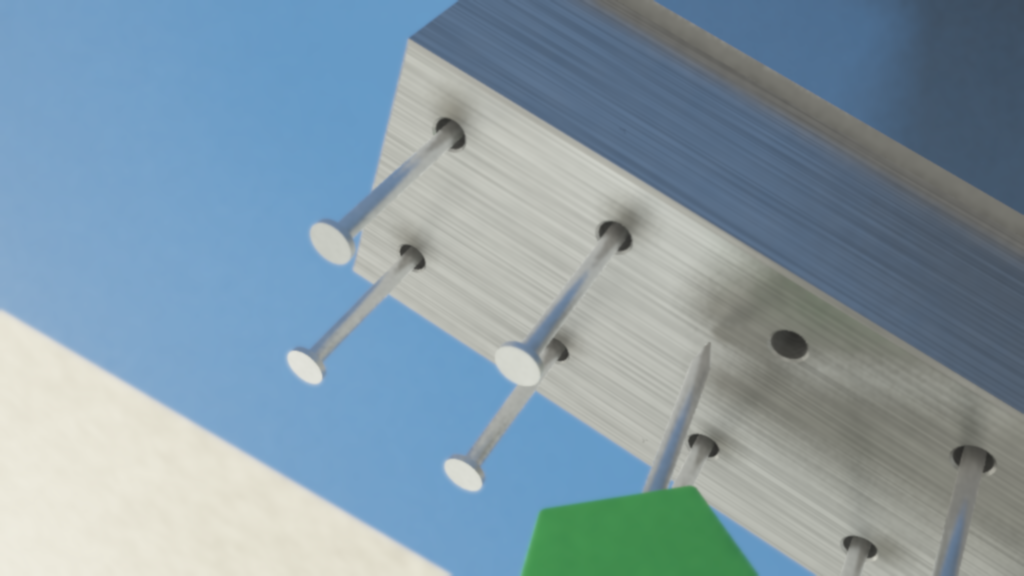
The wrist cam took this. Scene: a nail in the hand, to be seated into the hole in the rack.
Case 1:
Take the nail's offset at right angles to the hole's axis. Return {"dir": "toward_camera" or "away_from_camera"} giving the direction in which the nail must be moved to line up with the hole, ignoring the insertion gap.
{"dir": "toward_camera"}
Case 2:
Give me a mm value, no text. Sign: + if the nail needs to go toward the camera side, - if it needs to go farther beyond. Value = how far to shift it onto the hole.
3.9
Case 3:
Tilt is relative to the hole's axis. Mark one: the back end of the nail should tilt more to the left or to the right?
left
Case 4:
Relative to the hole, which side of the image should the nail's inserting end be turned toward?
Right
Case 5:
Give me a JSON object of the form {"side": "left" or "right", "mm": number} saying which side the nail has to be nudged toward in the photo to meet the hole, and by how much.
{"side": "right", "mm": 9.1}
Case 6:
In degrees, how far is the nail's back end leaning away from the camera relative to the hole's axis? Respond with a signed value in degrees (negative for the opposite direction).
6.8
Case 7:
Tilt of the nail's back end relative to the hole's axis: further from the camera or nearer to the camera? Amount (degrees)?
6.8° further
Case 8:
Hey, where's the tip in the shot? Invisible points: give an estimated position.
[709, 342]
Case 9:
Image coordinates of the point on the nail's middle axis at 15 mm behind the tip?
[676, 432]
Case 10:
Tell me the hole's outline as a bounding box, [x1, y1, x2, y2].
[769, 331, 806, 360]
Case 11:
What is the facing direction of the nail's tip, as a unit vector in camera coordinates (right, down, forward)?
[0.39, -0.71, 0.59]
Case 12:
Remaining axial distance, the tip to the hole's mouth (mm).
2.0 mm
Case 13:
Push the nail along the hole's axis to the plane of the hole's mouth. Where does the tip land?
[714, 333]
